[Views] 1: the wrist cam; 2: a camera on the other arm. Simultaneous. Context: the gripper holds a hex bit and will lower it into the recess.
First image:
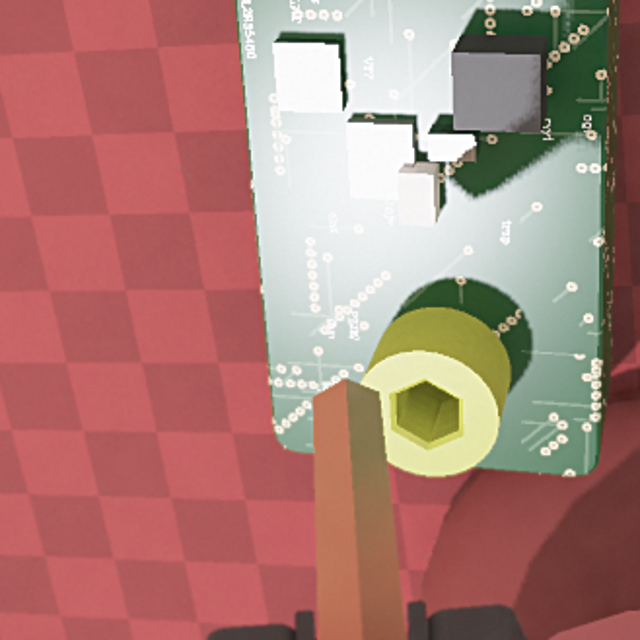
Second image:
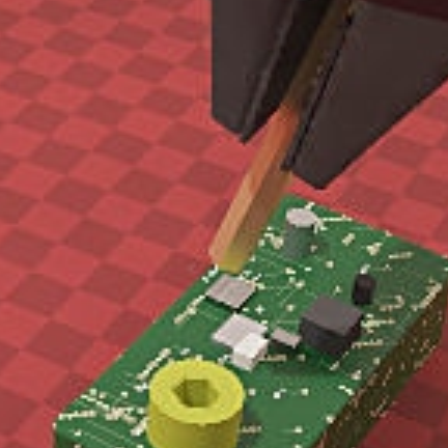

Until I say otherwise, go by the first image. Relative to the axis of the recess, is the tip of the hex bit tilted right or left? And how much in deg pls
left, 15°

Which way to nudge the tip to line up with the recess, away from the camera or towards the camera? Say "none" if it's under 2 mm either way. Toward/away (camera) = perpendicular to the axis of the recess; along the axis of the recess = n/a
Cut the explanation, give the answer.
away

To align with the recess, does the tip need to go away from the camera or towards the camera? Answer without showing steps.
away

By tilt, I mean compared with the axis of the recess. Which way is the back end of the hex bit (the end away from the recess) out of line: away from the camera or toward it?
Toward it
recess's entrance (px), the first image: (426,414)
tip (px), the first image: (347,408)
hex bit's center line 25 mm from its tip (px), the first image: (360,616)
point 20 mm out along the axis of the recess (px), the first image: (381,548)
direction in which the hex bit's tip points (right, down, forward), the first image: [-0.08, -0.39, 0.92]
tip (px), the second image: (227,259)
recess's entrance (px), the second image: (196,391)
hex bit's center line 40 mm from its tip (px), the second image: (329,59)
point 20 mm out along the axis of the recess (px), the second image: (208,288)
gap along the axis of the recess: 16.6 mm
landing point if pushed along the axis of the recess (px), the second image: (217,343)
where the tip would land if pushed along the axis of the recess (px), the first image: (389,310)

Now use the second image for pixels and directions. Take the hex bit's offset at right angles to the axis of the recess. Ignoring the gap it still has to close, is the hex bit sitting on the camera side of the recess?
No

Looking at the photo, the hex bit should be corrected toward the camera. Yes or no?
Yes
